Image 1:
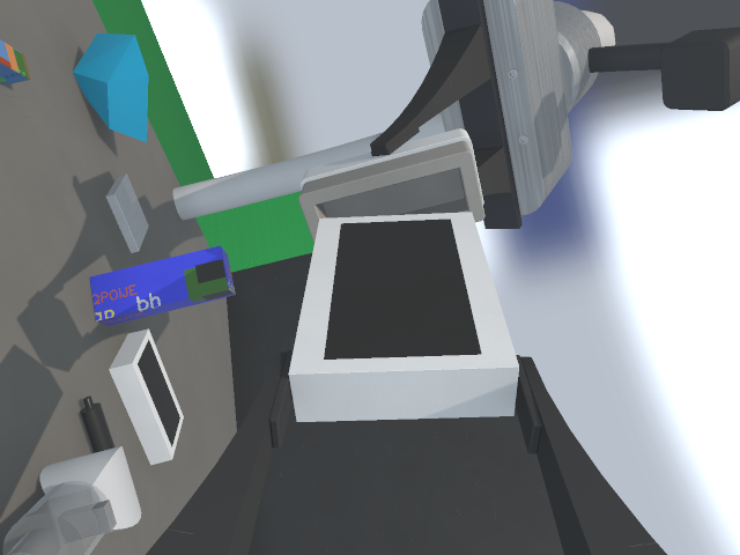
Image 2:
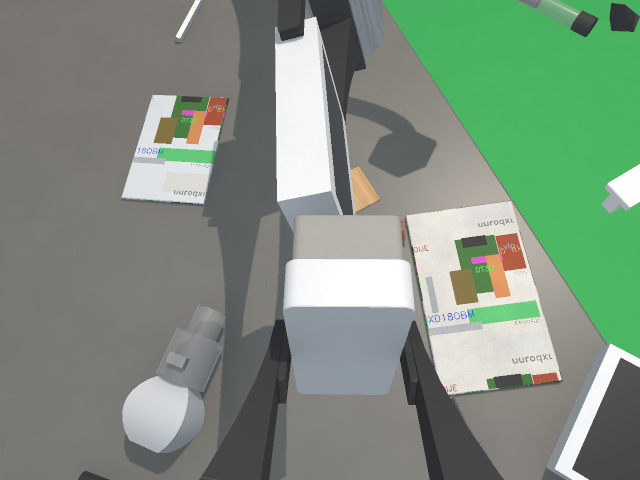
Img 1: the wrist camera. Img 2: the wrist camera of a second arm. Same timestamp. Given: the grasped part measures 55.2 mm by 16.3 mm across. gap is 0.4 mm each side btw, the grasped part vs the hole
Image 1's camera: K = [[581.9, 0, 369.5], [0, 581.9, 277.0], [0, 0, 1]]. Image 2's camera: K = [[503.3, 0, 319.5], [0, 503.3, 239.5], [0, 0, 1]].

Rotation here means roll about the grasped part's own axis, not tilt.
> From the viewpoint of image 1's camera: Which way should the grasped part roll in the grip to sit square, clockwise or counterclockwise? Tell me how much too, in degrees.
3° clockwise

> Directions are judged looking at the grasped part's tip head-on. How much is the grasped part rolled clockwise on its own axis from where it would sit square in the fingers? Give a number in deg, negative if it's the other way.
3

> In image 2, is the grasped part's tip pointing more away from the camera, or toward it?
Toward
